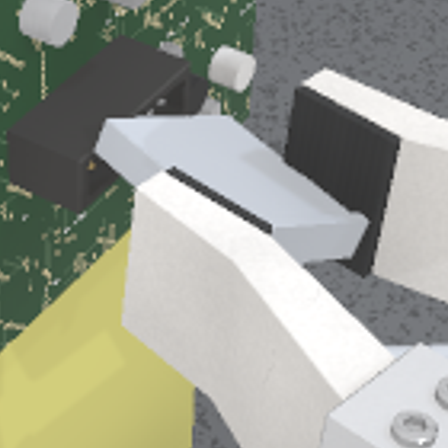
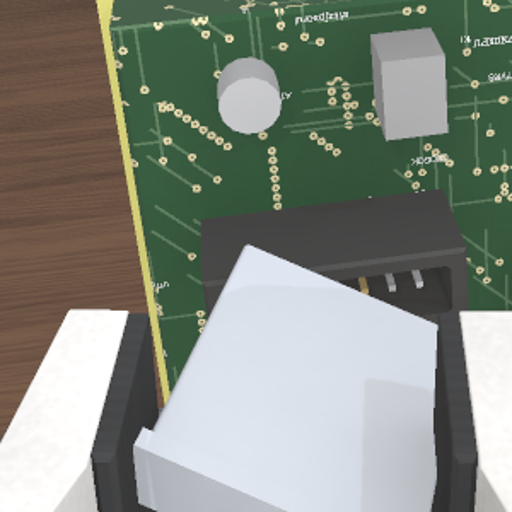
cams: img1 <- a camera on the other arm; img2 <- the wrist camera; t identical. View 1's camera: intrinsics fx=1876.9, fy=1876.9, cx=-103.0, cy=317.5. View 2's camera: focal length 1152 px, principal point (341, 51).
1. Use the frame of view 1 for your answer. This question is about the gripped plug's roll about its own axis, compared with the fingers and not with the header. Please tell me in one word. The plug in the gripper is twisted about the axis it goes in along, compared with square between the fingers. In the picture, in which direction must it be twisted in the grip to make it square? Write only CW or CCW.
CCW

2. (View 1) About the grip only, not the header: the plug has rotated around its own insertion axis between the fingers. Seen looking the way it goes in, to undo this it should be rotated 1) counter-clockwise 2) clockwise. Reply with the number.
1

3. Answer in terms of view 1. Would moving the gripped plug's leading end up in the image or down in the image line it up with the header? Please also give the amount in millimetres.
2 mm down

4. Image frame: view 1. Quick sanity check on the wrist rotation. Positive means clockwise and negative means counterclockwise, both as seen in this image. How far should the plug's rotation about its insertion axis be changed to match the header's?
-24°

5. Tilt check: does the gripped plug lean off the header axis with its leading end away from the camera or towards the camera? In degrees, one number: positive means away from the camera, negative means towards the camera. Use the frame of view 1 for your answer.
+14

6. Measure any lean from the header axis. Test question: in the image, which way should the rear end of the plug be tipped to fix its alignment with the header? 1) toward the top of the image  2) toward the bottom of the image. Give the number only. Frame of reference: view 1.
1

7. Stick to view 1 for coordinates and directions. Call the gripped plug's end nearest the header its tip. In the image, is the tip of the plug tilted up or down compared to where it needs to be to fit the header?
up

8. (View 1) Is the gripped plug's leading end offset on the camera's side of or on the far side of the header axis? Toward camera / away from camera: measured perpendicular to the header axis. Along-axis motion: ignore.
camera's side

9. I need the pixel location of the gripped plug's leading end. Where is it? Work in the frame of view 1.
(162, 132)

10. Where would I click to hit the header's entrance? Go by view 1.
(137, 137)

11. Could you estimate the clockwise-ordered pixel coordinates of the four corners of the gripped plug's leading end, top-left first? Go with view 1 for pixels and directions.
(105, 117), (229, 113), (215, 146), (92, 151)

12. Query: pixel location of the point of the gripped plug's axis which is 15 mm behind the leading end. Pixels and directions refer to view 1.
(227, 187)

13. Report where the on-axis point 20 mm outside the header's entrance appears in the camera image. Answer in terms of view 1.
(257, 187)

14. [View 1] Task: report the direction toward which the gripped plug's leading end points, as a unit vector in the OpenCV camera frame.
[-0.51, -0.57, 0.64]

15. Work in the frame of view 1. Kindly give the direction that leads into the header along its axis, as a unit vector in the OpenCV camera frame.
[-0.77, -0.40, 0.50]

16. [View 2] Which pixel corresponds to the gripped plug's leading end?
(346, 307)

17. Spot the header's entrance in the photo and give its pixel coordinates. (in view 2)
(339, 304)

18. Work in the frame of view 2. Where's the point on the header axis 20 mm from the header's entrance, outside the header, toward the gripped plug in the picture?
(366, 434)

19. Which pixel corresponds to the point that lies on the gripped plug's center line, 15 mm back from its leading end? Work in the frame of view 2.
(312, 408)

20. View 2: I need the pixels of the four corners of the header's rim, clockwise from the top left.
(221, 296), (451, 265), (452, 311), (227, 342)

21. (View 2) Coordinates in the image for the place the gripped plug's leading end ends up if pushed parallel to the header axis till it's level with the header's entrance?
(341, 285)

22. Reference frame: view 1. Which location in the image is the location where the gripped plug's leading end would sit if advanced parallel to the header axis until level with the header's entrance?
(139, 122)
